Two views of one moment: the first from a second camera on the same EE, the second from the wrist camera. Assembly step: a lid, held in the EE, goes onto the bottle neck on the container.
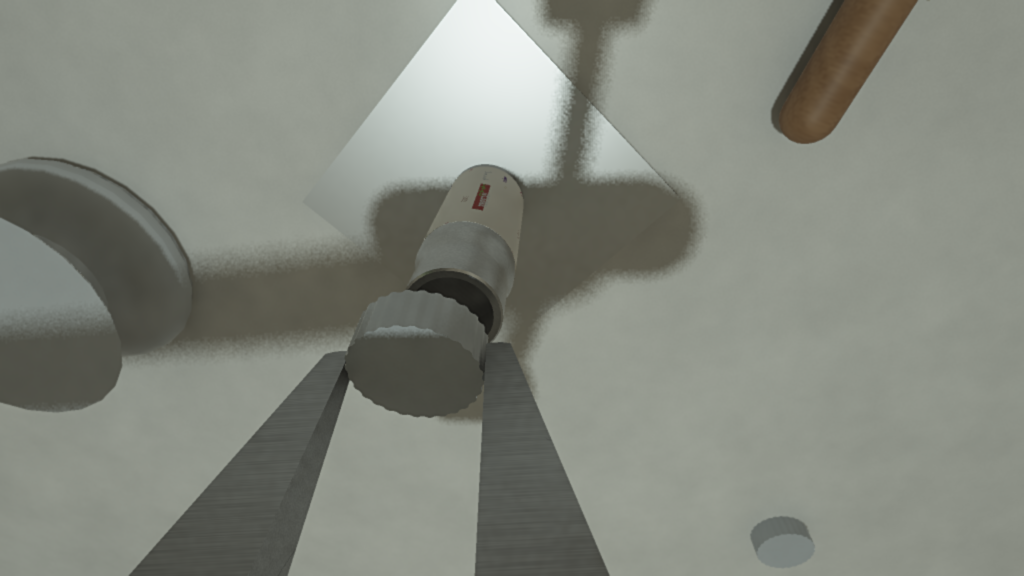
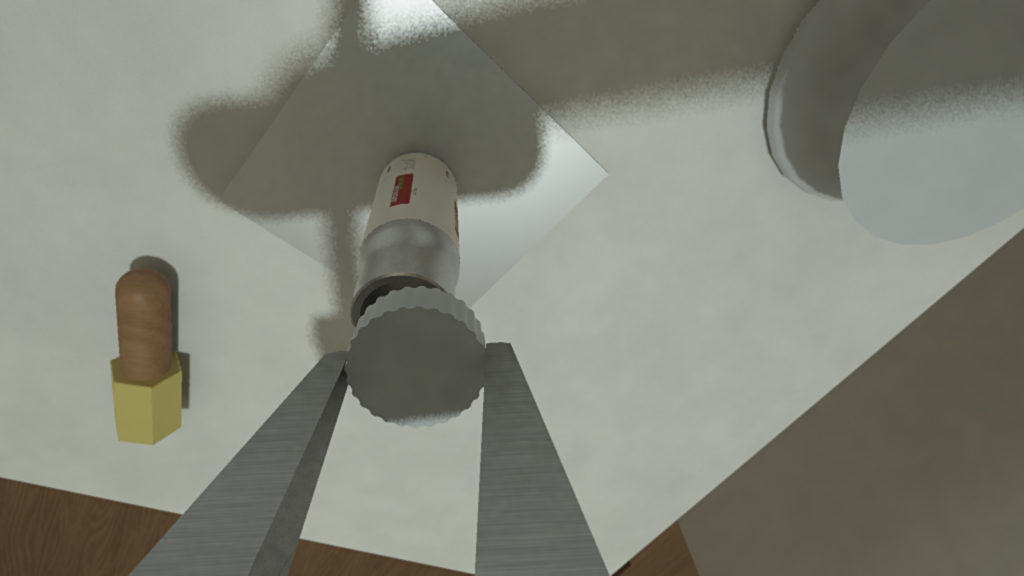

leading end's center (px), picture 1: (423, 339)
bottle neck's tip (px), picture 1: (451, 314)
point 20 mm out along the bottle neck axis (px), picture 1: (439, 354)
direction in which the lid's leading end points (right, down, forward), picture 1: [0.06, -0.64, 0.76]
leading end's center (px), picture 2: (420, 345)
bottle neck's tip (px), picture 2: (403, 317)
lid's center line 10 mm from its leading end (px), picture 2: (417, 363)
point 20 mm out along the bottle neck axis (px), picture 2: (398, 361)
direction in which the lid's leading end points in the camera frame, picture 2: [-0.10, -0.39, 0.92]
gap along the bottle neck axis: 13.8 mm
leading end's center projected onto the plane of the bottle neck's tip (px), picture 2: (422, 316)
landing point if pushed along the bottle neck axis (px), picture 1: (433, 313)
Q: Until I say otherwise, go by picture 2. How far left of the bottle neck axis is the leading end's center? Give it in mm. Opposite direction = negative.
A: -5.6
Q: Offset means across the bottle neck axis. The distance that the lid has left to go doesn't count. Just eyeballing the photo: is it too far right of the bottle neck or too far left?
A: It's too far right.
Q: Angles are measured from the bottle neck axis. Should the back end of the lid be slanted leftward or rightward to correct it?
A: It should be slanted rightward.
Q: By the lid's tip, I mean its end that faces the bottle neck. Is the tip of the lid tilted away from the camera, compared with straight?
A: Yes
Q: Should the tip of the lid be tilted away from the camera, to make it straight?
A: No
